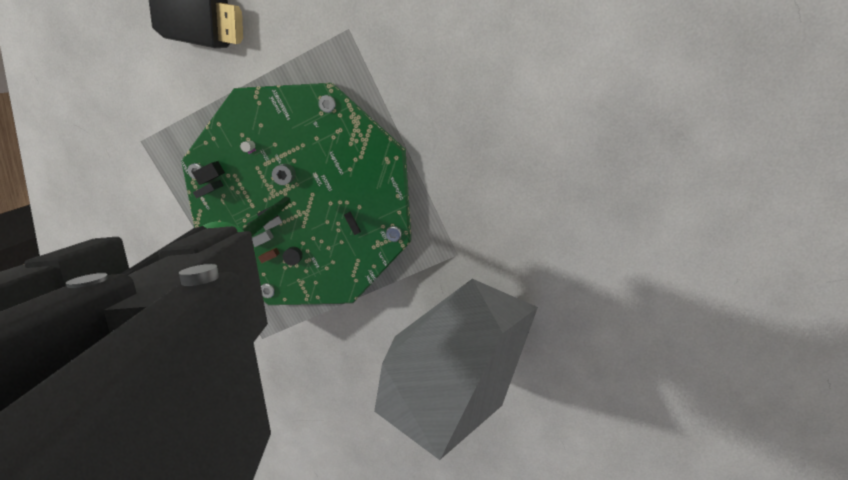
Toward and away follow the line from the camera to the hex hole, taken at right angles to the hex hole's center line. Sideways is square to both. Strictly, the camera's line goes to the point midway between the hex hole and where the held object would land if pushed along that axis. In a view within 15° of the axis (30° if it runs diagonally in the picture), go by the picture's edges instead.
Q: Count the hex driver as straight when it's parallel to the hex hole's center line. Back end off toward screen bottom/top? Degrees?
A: Toward screen bottom, 3°
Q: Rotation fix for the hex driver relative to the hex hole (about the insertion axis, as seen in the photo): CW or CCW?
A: CCW
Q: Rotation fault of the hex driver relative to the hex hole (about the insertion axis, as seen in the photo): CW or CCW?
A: CW
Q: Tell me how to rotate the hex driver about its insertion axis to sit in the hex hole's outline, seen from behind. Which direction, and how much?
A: Counterclockwise, 20 degrees
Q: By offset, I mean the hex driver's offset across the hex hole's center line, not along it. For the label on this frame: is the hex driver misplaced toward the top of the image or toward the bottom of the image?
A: Bottom
